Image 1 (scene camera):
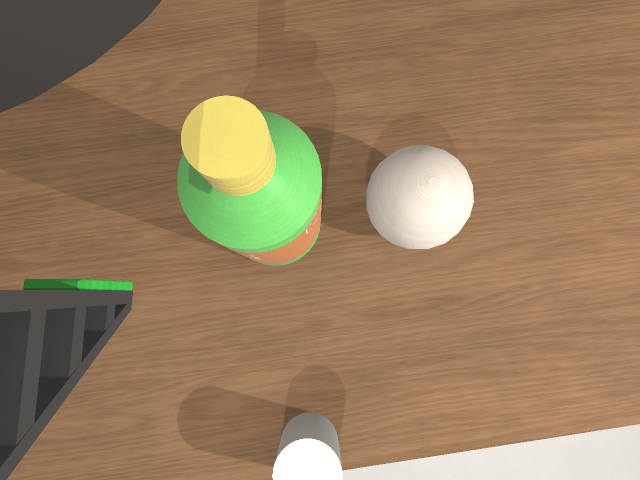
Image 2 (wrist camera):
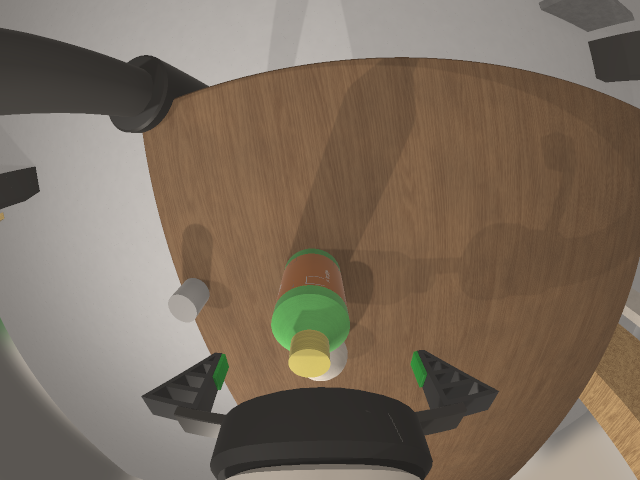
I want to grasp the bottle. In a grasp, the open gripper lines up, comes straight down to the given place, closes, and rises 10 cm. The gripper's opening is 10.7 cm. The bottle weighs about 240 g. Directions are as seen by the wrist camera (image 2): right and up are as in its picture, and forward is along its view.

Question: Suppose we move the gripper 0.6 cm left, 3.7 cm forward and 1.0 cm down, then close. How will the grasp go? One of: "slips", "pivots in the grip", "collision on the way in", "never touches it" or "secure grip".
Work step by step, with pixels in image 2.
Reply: Open fingertips: (236, 350) and (385, 349)
Their height above the table: 12.6 cm
Way in: clear.
The fingers overlap it by 1.2 cm from their tips.
Width at the pads: 2.7 cm
Once gripped, the pads press on it head-on.
Weight: about 240 g
Center of mass: (311, 301), 0.1 cm horizontally from the middle of where it's gripped
The pads can hold that.
Answer: secure grip

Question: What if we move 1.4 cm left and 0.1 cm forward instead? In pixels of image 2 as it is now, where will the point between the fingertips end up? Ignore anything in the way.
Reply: (294, 362)

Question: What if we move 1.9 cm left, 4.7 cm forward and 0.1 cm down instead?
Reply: (293, 335)
